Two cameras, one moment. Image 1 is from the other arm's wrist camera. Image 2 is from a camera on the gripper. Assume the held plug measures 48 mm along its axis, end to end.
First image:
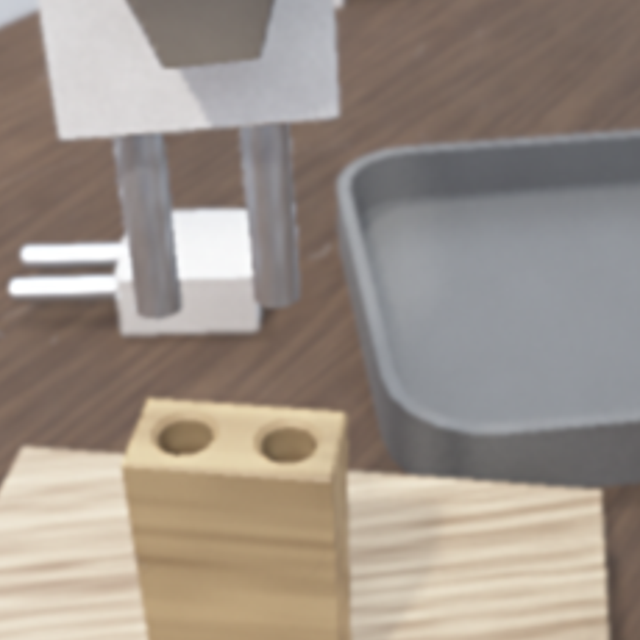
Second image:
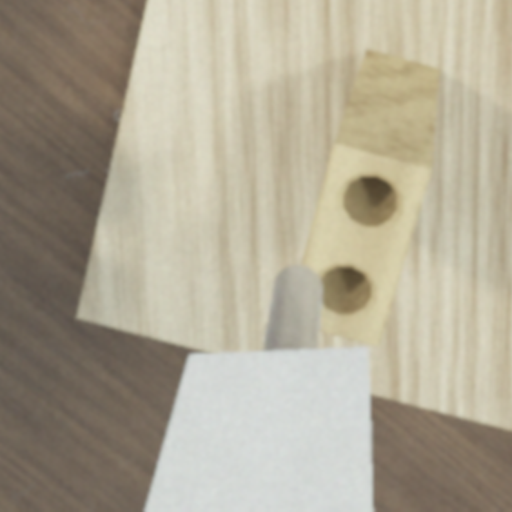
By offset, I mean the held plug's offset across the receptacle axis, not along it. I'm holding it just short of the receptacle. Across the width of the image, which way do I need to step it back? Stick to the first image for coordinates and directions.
To the right.
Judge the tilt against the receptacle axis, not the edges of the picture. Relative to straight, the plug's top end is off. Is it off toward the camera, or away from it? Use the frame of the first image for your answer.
away
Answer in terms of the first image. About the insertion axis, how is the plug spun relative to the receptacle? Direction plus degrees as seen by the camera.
CCW 15°
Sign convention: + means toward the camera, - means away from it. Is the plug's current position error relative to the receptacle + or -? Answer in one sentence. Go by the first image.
The error is +.
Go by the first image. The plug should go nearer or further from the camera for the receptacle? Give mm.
Further, 3.5 mm.
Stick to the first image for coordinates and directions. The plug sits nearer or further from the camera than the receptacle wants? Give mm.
Nearer, 3.5 mm.
